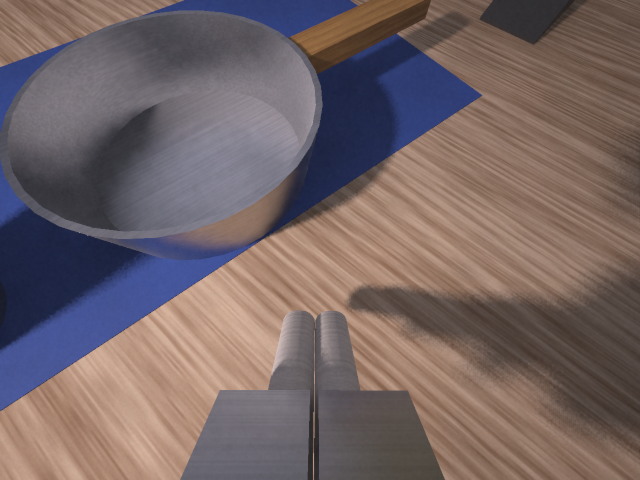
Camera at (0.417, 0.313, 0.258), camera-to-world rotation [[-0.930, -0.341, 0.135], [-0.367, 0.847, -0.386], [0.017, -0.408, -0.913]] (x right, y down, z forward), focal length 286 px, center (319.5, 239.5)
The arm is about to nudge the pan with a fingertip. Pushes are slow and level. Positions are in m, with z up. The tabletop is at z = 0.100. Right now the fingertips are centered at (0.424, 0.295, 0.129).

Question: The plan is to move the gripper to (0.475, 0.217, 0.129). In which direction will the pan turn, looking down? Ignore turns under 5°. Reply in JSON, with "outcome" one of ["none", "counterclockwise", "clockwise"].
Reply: {"outcome": "counterclockwise"}

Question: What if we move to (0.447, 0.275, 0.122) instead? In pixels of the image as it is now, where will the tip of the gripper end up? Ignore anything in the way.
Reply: (287, 267)

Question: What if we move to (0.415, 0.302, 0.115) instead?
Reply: (326, 347)
